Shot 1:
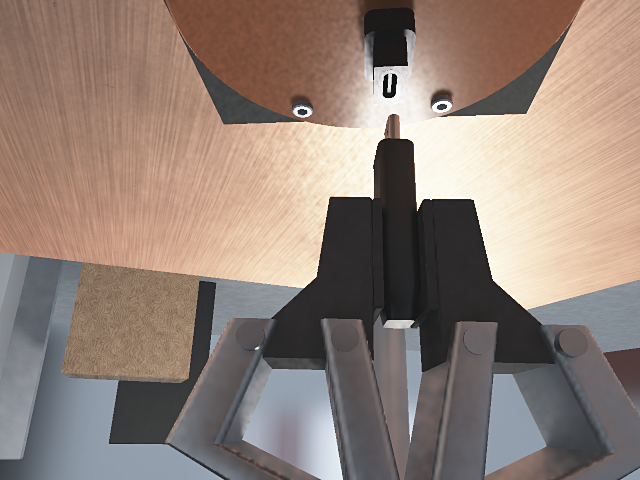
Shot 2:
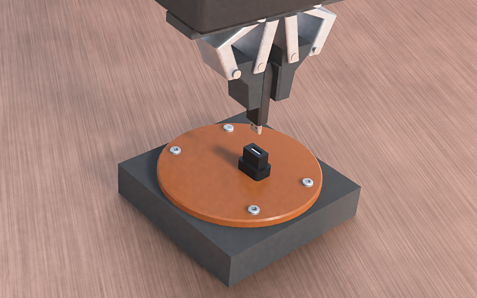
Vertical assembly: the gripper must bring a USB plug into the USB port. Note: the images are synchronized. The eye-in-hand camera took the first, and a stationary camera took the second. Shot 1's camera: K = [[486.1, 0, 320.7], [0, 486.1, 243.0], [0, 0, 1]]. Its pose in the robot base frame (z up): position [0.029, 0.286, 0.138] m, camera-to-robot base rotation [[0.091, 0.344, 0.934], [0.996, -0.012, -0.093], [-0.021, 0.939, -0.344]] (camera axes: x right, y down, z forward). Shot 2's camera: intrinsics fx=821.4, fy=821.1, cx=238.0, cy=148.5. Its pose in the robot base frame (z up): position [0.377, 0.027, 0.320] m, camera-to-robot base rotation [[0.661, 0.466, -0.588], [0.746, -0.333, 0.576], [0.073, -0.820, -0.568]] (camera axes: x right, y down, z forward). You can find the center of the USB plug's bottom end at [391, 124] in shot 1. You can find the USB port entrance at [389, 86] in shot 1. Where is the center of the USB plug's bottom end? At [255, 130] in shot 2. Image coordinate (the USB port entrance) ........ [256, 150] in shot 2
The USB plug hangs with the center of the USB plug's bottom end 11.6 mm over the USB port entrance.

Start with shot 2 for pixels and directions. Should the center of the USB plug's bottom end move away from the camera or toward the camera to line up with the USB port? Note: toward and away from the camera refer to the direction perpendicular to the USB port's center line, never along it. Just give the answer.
toward
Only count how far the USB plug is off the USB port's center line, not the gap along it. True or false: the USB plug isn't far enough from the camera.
False
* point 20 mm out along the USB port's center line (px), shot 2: [259, 119]
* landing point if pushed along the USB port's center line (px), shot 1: [390, 80]
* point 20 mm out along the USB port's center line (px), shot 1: [392, 163]
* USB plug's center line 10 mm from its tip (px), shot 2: [257, 115]
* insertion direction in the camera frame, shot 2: [-0.07, 0.82, 0.57]
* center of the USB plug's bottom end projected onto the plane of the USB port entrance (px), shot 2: [253, 148]
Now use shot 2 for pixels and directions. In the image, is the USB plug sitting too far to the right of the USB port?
No
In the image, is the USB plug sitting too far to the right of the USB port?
No
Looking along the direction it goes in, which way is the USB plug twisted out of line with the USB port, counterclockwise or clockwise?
It's twisted 5° clockwise out of line.
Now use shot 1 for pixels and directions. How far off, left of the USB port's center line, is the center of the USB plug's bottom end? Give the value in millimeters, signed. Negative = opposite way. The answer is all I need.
-0.1
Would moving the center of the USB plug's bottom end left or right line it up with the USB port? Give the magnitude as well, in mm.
left, 0.1 mm
